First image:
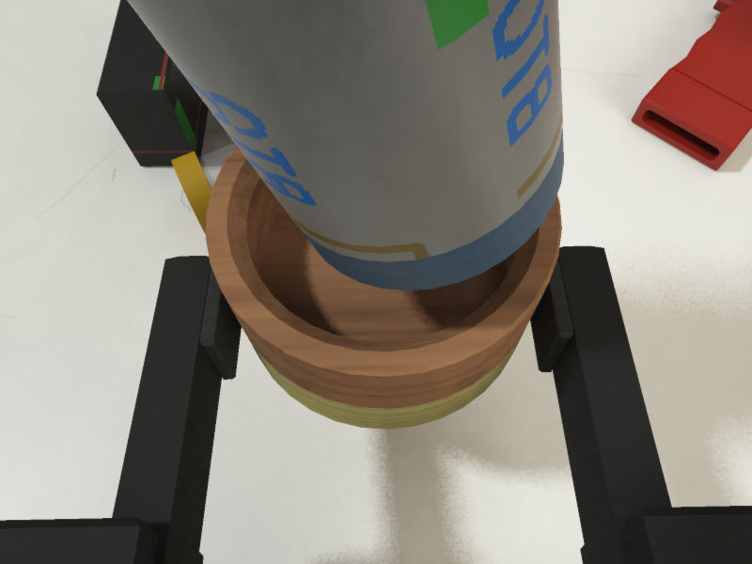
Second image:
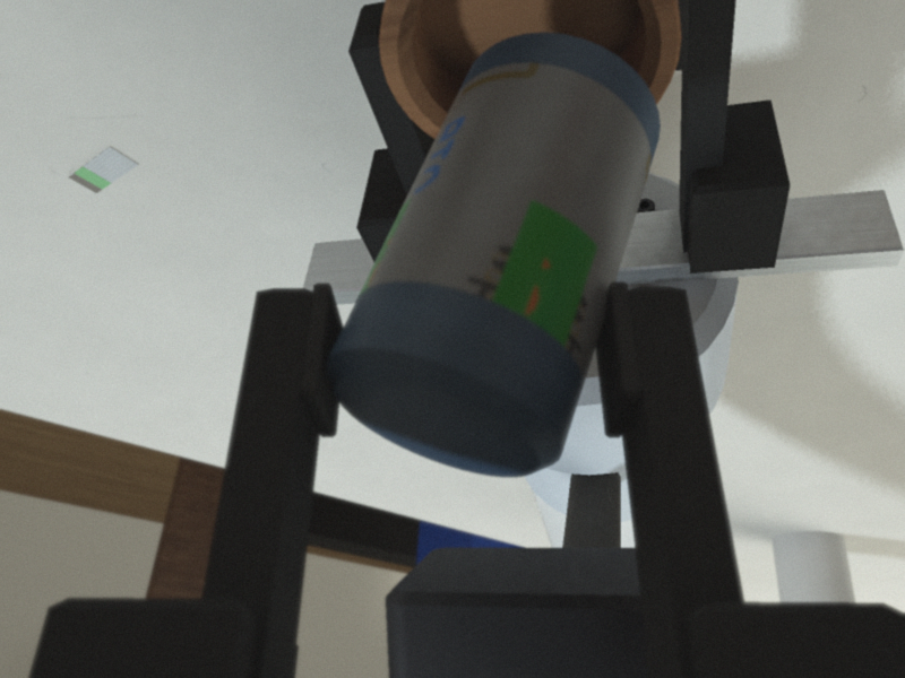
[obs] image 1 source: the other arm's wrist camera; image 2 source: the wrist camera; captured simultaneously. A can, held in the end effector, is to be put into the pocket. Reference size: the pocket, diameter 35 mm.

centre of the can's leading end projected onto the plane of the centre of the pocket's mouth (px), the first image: (424, 221)
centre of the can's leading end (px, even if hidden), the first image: (427, 181)

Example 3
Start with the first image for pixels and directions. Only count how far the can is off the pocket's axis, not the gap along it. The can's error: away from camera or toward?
Toward the camera.

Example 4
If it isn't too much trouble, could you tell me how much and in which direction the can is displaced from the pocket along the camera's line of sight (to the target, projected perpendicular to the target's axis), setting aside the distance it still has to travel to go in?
2 mm toward the camera
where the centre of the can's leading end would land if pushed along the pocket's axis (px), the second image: (562, 71)

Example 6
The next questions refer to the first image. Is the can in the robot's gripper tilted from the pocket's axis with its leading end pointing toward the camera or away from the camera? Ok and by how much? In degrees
0 degrees

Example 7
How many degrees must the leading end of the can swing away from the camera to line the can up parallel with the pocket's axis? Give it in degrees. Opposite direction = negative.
0
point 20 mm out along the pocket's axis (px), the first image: (379, 84)
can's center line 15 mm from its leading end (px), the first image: (391, 82)
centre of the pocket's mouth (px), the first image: (382, 205)

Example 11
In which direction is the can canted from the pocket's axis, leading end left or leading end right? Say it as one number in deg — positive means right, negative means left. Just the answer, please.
16

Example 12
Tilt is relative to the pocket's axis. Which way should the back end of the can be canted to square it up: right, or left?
It should be canted right.
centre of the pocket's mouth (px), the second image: (526, 62)
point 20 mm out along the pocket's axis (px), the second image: (521, 161)
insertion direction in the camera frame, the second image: [0.08, -0.87, 0.49]
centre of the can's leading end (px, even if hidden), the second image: (562, 109)
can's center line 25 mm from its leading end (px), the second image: (509, 243)

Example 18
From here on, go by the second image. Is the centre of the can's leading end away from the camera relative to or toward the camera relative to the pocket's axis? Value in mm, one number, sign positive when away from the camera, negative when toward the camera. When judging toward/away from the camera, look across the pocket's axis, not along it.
2

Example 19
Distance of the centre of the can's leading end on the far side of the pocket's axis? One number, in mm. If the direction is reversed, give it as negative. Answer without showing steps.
2
